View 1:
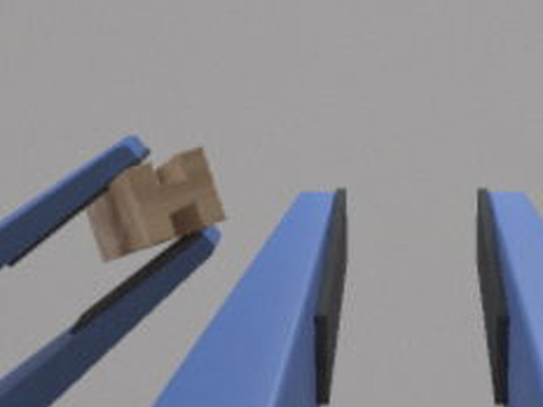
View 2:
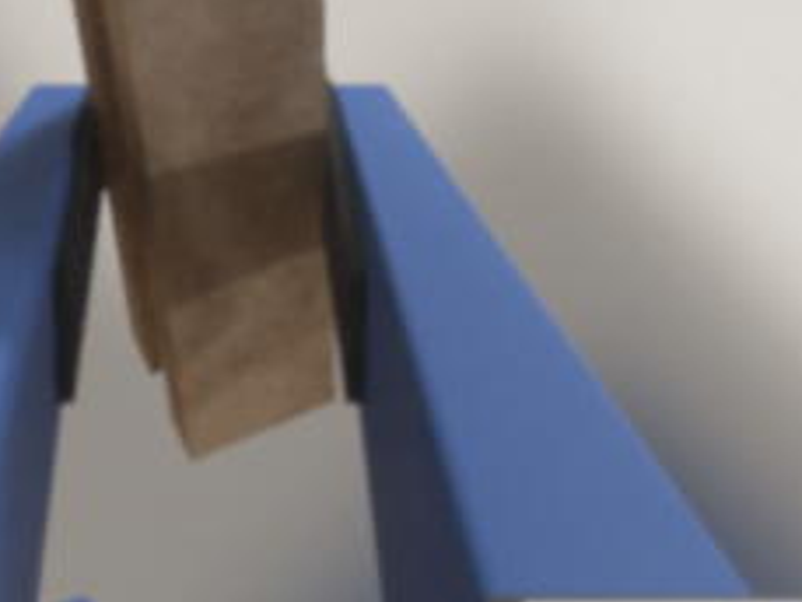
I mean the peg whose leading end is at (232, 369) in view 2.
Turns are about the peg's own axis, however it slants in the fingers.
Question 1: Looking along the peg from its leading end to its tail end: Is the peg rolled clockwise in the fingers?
yes

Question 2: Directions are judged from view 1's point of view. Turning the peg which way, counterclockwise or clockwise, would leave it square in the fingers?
counterclockwise

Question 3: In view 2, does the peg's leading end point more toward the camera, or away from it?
away

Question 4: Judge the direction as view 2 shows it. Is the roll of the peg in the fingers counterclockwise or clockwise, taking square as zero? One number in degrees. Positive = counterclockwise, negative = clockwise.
23

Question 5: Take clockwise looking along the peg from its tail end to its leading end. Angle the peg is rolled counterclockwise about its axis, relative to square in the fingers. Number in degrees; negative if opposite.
23
